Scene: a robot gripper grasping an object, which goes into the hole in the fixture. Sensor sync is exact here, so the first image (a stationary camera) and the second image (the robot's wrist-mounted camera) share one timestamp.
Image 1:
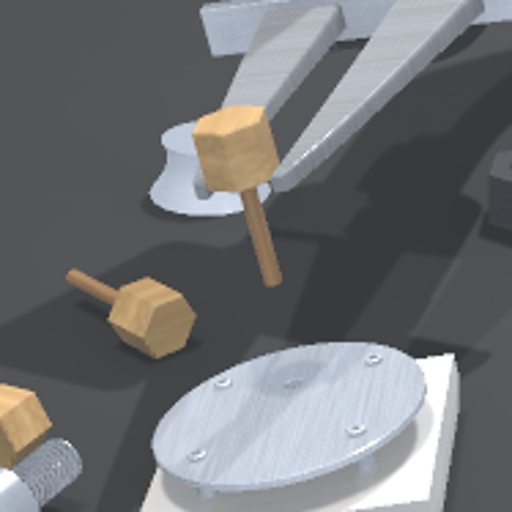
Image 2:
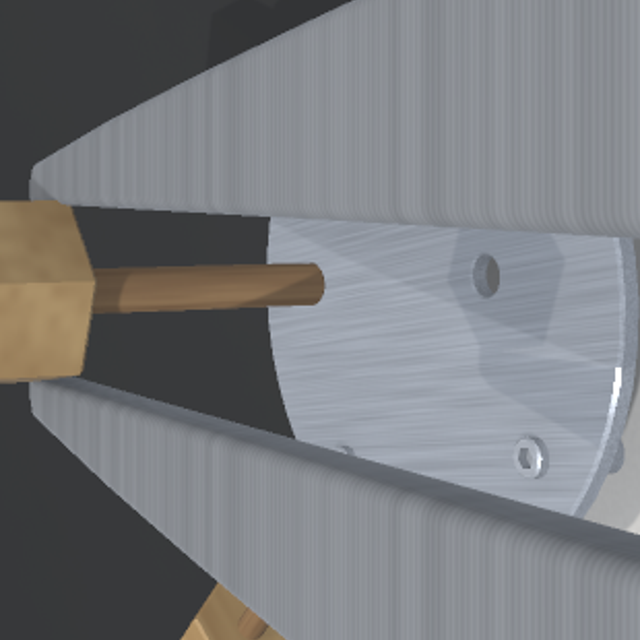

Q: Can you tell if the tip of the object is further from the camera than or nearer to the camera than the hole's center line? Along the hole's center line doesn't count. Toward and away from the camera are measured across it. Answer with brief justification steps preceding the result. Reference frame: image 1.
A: Image 1: tip at (274, 283), hole at (293, 384)
Image 2: tip at (314, 283), hole at (484, 276)
Let g be the gap along the axis, d the offset away from image 1's camera, and s the offset to the right in image 1
s ≈ 2.2 mm
In image 1 it looks 26.0 mm out along the axis: 0.9 g + 0.43 d = 26.0
In image 2 it looks 17.5 mm out along the axis: 0.78 g - 0.58 d - 0.22 s = 17.5
Solving: g = 26.6 mm, d = 4.8 mm
So: Further

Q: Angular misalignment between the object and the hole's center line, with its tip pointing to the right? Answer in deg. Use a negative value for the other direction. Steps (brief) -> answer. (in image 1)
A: Tip at (274, 283)
30 mm back along its center line: (243, 176)
If it were straight, that would be at (244, 175)
The difference has a component of 0.4 px to the left
At about 4.04 px/mm, that's 0.4 / 4.04 = 0.1 mm
Its back end leans asin(0.1 / 30) = 0° that way
So: 0

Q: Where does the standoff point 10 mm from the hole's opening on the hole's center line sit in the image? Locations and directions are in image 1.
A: (283, 349)

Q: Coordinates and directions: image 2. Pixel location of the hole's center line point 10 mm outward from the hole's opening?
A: (412, 278)

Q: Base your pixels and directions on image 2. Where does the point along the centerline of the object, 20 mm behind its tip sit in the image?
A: (145, 289)

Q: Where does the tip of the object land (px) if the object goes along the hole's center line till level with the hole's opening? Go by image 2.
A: (514, 277)

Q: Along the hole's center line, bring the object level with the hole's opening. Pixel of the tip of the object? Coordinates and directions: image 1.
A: (299, 374)
